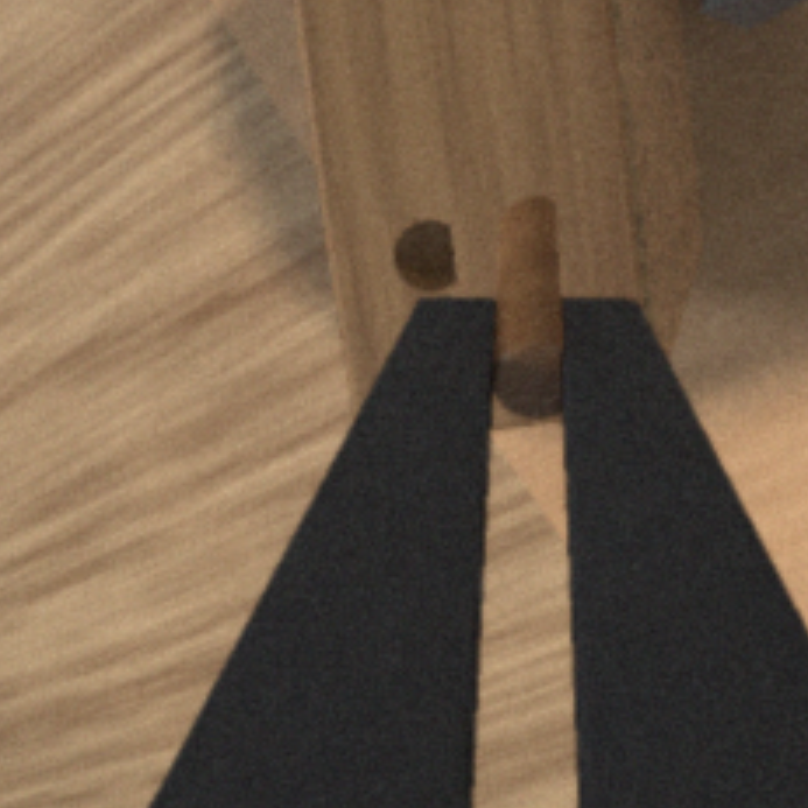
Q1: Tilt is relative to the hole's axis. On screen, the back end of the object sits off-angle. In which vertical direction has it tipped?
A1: Down
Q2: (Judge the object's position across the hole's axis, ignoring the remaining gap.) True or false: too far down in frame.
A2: False
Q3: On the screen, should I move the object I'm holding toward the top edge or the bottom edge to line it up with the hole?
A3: bottom
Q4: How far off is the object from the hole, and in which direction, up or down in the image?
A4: 5.4 mm up
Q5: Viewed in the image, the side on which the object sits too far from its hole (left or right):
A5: Right
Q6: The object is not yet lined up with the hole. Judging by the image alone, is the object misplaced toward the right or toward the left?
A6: Toward the right
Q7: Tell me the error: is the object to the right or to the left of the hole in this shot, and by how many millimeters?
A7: To the right, 11.7 millimeters
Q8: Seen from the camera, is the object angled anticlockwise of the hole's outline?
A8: No
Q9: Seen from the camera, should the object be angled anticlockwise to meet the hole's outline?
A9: Yes
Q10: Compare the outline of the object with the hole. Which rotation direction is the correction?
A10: Counterclockwise
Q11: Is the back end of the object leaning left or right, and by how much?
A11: Left, 2.0°
